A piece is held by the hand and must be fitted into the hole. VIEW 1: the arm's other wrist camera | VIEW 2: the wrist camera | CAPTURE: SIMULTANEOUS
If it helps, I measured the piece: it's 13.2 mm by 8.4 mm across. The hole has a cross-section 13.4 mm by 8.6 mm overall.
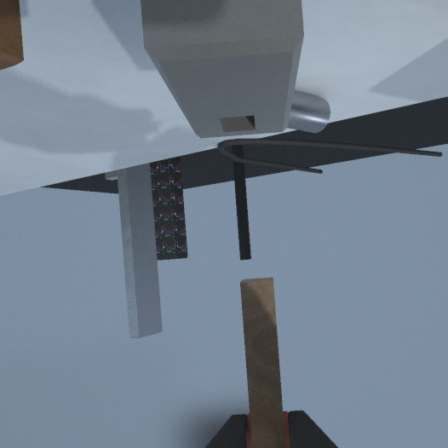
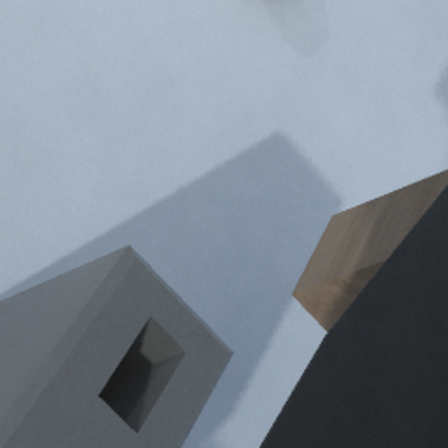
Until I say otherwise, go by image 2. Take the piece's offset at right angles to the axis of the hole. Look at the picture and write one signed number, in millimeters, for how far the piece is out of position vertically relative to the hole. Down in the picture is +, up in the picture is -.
-4.0 mm
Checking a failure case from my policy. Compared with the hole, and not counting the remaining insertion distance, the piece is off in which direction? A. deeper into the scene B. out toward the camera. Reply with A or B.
A
